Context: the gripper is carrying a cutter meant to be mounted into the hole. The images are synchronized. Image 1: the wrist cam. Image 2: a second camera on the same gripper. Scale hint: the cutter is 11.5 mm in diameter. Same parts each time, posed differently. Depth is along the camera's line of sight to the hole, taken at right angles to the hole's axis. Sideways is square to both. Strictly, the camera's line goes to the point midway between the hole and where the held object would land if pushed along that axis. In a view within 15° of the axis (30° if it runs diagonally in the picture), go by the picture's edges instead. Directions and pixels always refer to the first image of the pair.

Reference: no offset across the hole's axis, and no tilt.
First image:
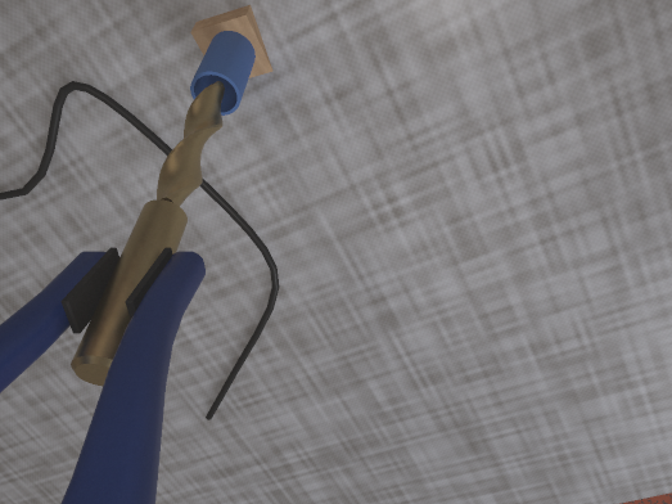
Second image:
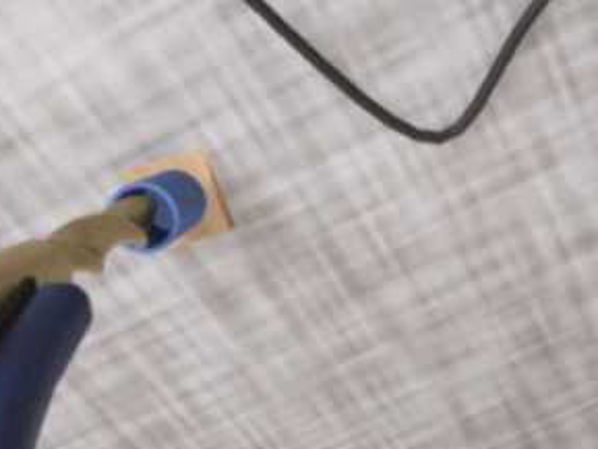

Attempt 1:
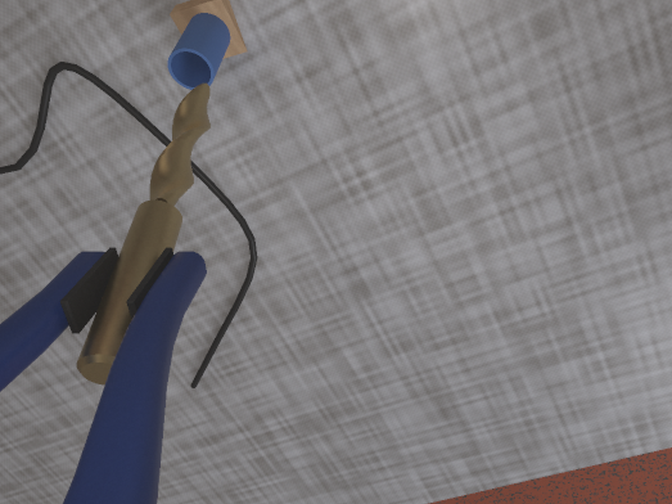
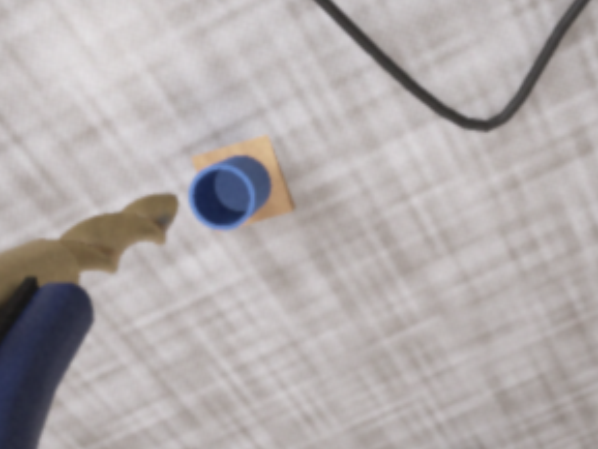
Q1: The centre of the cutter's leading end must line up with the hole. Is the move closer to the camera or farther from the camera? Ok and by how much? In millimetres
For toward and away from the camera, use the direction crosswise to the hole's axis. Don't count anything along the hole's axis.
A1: 7 mm farther

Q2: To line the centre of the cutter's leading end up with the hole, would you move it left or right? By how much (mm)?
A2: 7 mm left

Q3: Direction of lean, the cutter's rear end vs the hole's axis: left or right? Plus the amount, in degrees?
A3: 2 degrees right
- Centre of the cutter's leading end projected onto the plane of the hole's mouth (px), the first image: (214, 66)
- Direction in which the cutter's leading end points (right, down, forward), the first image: [-0.06, -0.73, 0.68]

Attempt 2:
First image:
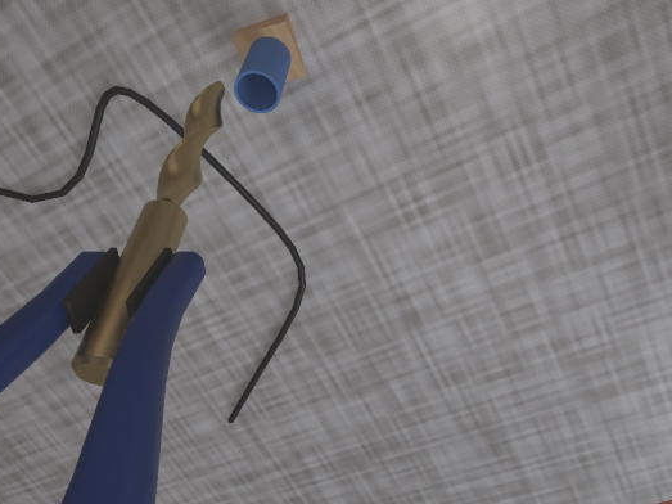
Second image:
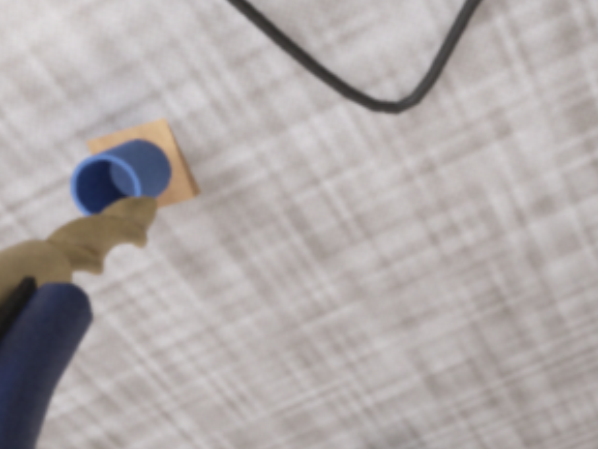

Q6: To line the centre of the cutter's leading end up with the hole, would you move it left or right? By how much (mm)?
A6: 12 mm right

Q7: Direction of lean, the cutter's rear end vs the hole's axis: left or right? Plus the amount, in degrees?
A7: 2 degrees right
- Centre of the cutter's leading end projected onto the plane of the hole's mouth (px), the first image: (222, 79)
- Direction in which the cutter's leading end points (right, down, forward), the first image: [0.00, -0.74, 0.67]

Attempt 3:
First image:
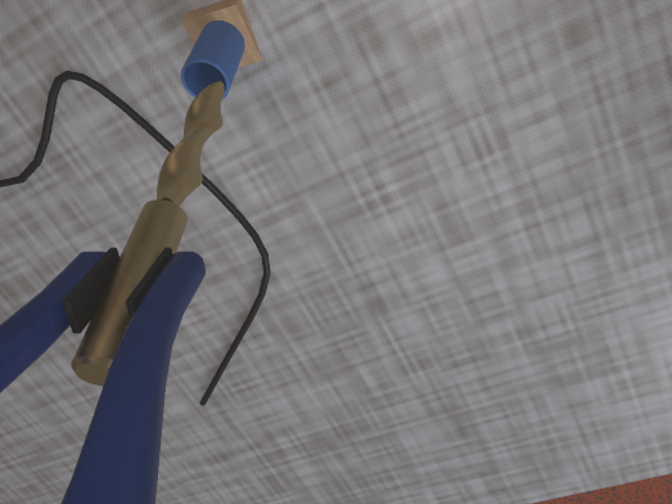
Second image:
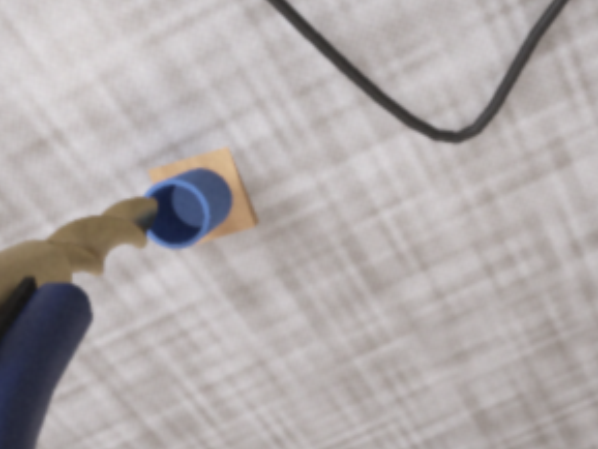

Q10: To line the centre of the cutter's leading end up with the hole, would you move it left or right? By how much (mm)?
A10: 5 mm left

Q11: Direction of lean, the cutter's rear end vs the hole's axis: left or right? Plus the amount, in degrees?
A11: 0 degrees
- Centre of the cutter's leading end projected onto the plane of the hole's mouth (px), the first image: (220, 81)
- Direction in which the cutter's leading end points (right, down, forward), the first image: [0.00, -0.74, 0.67]

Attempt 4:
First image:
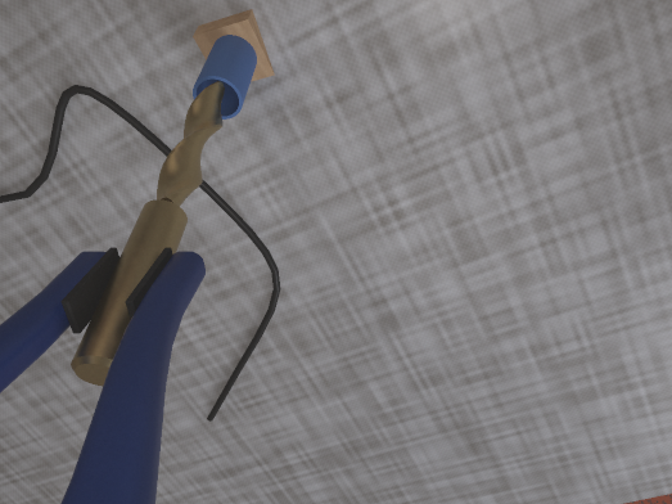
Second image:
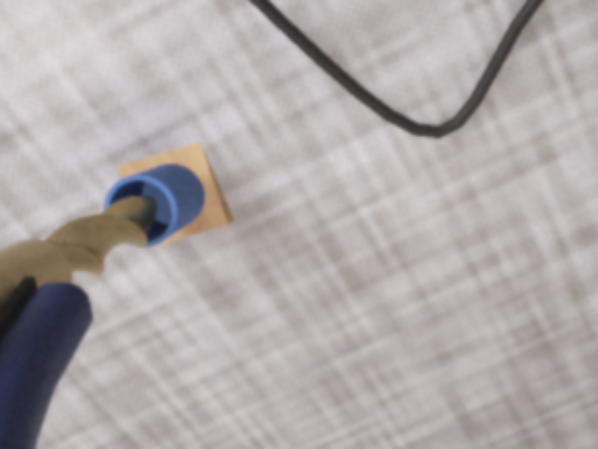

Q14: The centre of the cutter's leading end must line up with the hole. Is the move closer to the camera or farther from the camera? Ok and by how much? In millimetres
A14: 1 mm farther

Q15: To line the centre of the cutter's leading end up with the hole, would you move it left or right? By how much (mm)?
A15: 1 mm right

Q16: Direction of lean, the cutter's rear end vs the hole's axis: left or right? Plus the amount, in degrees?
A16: 0 degrees
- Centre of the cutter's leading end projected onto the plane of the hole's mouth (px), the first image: (215, 94)
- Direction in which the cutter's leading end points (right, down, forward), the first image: [0.00, -0.74, 0.67]

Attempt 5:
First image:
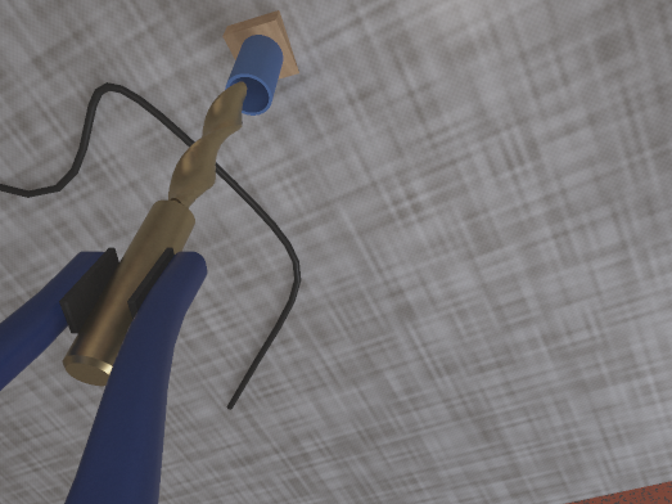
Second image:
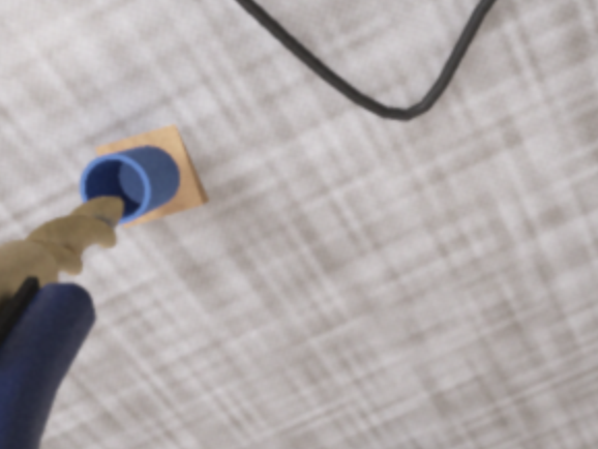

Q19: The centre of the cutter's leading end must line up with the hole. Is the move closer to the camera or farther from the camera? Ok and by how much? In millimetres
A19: 5 mm farther

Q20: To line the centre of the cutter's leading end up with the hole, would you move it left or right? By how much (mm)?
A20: 3 mm right

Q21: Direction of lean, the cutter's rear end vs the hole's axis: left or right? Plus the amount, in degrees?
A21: 5 degrees left
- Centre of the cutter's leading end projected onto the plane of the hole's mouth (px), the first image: (243, 80)
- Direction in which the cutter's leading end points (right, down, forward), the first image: [0.09, -0.74, 0.67]
